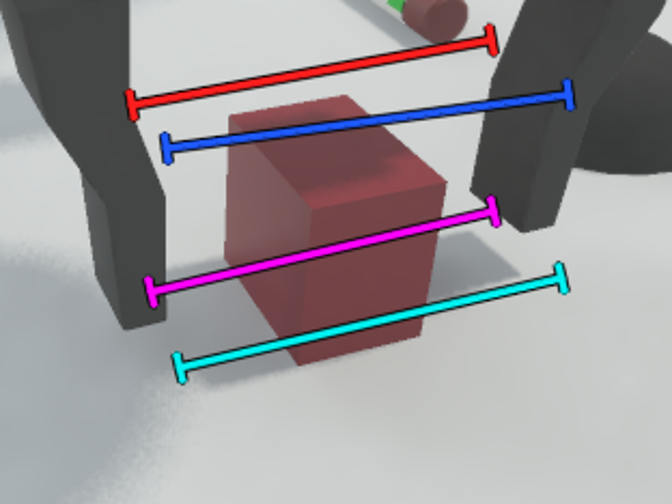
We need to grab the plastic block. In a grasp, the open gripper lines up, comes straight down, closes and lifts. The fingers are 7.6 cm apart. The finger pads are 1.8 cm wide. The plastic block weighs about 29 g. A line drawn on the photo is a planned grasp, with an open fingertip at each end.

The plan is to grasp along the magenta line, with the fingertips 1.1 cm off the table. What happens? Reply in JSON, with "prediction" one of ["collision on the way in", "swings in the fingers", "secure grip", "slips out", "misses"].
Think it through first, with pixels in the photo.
Open fingertips: (151, 292) and (493, 211)
Way in: clear.
The fingers overlap it by 2.4 cm from their tips.
Width at the pads: 2.5 cm
Once gripped, the pads press on it head-on.
Weight: about 29 g
Center of mass: (323, 224), 0.1 cm horizontally from the middle of where it's gripped
The pads can hold that.
Answer: {"prediction": "secure grip"}
